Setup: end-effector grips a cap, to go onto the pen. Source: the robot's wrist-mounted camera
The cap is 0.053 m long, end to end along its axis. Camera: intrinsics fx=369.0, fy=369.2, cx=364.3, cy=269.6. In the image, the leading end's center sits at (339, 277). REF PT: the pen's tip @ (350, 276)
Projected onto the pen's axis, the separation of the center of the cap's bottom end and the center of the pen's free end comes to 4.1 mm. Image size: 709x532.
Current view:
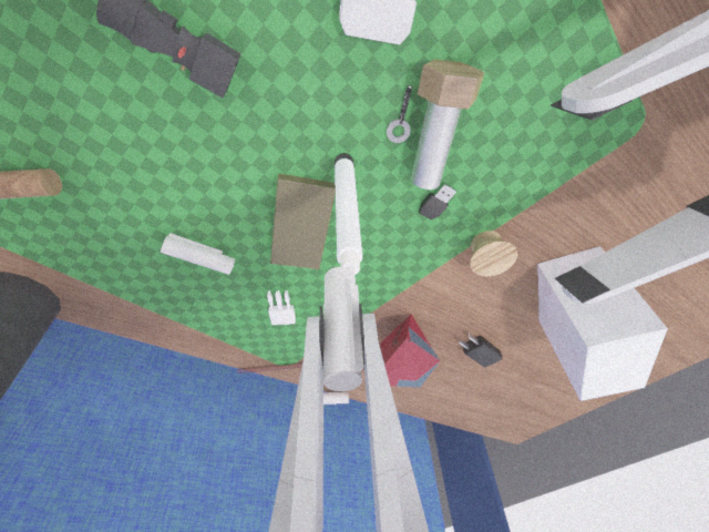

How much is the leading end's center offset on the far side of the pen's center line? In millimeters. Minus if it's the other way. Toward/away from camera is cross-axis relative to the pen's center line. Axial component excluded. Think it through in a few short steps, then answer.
Leading end at (339, 277), pen at (350, 276)
Gap along the axis ≈ 4.1 mm
Pushed straight on, it lands at (339, 271)
Its miss has a component of 5.5 px towards the camera
Scale that way ≈ 1.51 px/mm
Offset = 5.5 / 1.51 = 3.6 mm
Answer: -3.6
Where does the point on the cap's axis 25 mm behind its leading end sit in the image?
(341, 320)
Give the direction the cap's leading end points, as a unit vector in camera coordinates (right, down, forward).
[-0.07, -0.69, 0.72]
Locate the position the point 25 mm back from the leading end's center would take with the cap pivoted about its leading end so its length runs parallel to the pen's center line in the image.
(341, 320)
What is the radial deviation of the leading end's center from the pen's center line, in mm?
6.3
